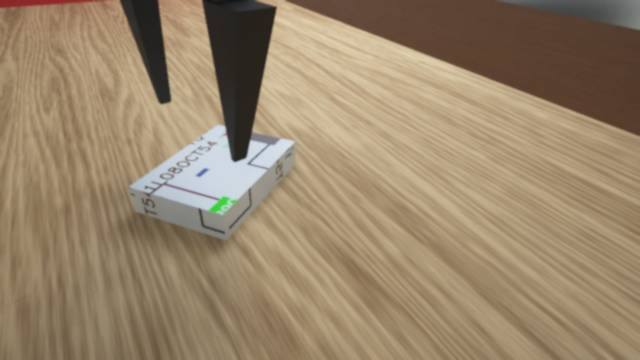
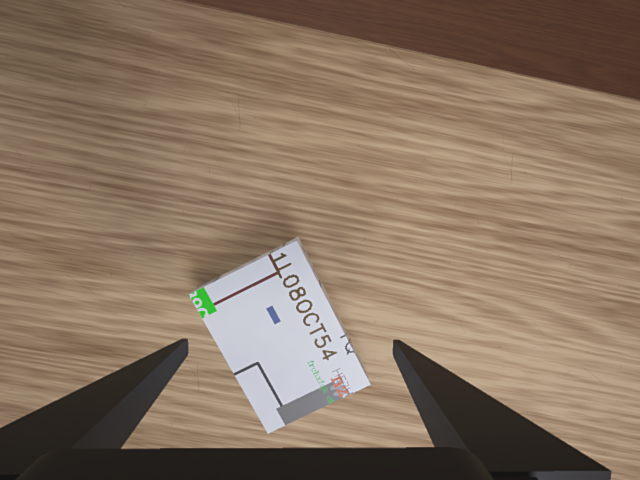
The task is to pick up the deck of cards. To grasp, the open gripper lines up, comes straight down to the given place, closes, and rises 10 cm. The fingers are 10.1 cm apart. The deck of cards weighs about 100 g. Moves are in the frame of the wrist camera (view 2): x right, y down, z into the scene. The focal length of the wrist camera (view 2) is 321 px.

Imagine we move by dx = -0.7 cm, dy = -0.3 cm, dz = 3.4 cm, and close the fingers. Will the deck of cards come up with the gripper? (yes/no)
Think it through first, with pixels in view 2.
Open fingertips: (200, 321) and (369, 322)
Their height above the table: 1.1 cm
Way in: clear.
The fingers overlap it by 0.8 cm from their tips.
Width at the pads: 7.9 cm
Once gripped, the pads press on it about 25° from head-on.
Weight: about 100 g
Center of mass: (283, 333), 0.9 cm horizontally from the middle of where it's gripped
The pads can hold that.
Answer: yes

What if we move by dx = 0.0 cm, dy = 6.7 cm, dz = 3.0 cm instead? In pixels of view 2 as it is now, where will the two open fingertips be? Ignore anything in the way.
(209, 444) and (381, 443)

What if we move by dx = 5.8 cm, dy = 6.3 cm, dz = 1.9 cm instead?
(307, 448) and (488, 448)
